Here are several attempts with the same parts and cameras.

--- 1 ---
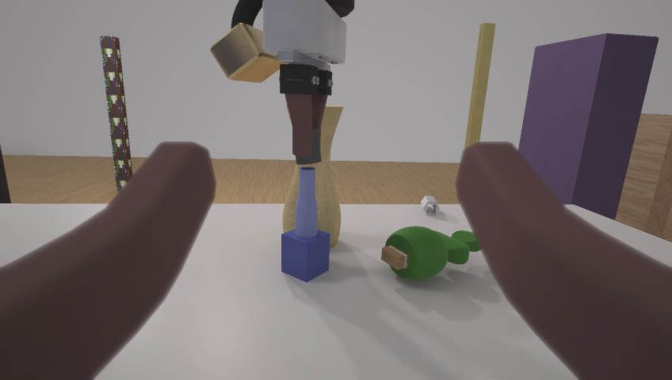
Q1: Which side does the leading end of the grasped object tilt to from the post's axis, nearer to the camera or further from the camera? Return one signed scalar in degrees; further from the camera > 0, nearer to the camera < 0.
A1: -2.2
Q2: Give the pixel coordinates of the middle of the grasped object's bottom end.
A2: (308, 162)
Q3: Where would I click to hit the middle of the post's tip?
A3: (307, 168)

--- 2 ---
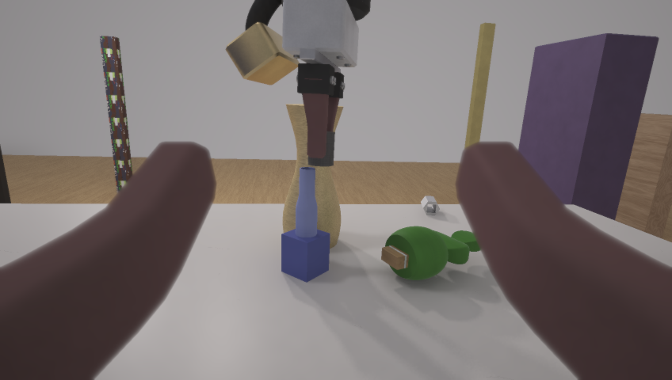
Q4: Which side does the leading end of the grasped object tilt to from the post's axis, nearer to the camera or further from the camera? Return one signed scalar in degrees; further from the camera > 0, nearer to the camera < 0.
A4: -2.5
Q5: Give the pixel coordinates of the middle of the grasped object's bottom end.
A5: (320, 164)
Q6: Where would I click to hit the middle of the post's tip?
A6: (307, 168)

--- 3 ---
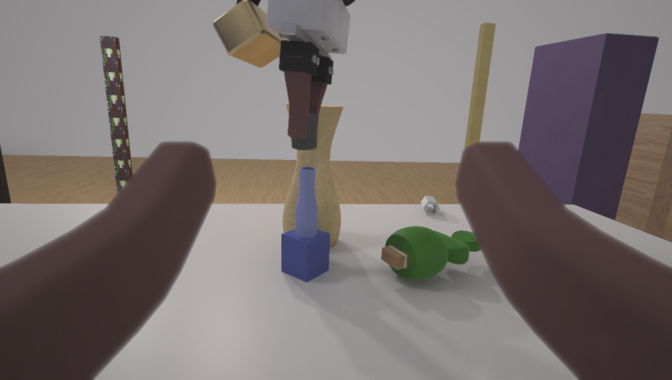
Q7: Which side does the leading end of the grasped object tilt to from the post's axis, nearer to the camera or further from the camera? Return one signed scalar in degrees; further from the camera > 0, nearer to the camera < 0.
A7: 7.9
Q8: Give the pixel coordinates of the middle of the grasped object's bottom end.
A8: (304, 146)
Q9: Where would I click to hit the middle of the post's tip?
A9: (307, 168)

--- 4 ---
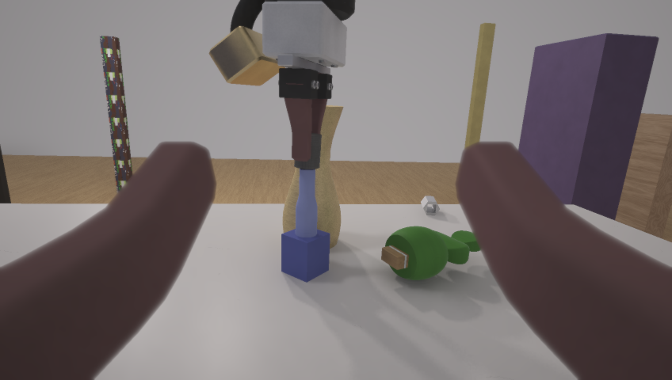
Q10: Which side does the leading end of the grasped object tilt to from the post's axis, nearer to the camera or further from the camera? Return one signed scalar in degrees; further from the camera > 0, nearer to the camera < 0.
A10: 0.5
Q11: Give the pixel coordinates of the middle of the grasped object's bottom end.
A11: (306, 166)
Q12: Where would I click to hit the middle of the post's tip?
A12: (307, 168)

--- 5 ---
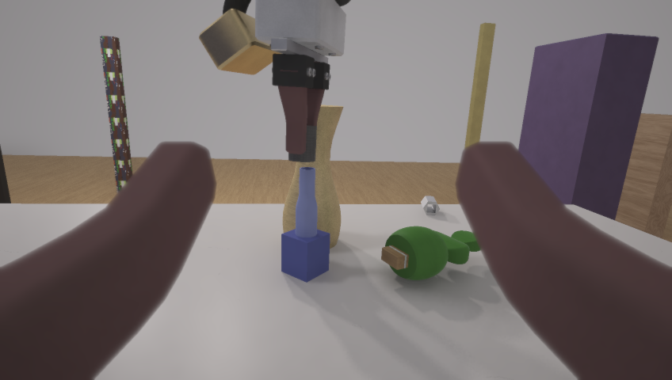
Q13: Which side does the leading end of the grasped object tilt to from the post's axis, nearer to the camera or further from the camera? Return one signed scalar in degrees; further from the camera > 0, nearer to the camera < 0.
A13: -2.7
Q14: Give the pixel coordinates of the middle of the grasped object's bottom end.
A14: (301, 160)
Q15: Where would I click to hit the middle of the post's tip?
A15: (307, 168)

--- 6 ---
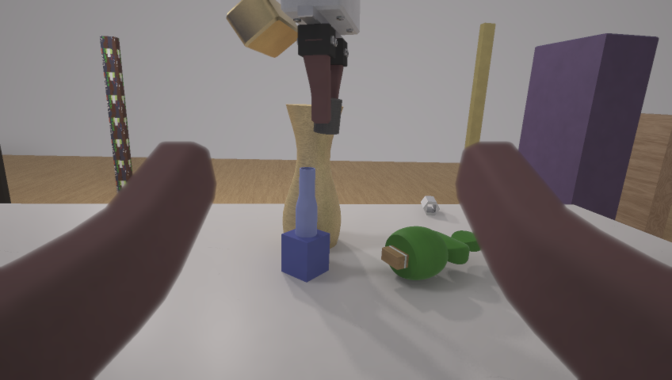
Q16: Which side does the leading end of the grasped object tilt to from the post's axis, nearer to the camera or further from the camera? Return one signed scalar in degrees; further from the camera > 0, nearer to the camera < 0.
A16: 4.2
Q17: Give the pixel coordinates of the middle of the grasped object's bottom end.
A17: (326, 132)
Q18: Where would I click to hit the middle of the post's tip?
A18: (307, 168)

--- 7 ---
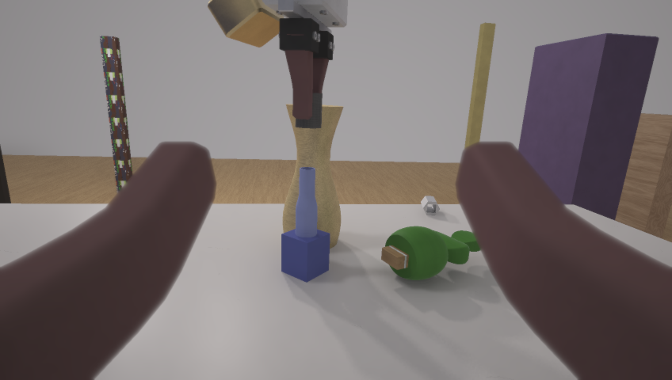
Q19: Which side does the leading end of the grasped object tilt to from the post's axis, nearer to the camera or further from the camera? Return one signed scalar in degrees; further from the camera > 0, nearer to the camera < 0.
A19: 0.0
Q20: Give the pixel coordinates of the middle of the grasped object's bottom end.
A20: (308, 127)
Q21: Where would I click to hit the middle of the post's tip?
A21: (307, 168)

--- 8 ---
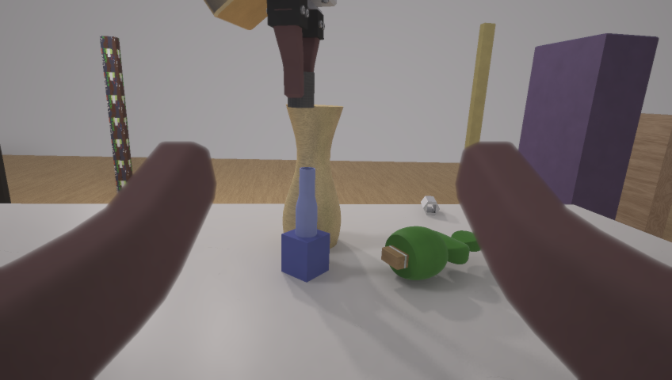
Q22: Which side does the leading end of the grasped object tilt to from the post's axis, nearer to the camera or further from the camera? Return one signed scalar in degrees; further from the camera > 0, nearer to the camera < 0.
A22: 2.0
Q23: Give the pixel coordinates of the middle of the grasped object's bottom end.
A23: (301, 107)
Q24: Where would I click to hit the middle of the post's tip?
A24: (307, 168)
